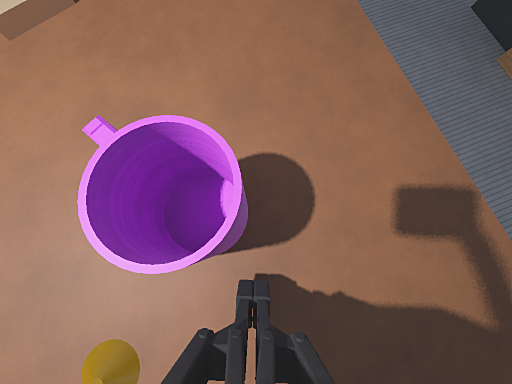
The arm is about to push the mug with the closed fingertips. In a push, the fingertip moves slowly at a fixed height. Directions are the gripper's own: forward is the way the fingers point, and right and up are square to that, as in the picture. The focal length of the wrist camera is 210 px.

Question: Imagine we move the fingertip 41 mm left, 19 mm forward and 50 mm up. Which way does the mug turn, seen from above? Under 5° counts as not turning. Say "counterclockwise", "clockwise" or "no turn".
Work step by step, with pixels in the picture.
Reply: The push goes from (253, 294) to (202, 216).
In the picture, it goes mostly up.
The center of mass is at (185, 199). Projected to the push's height, it's at (195, 204).
The push's line passes through the center of mass.
Pushing up, through the center of mass, slides it with almost no turn.
Answer: no turn
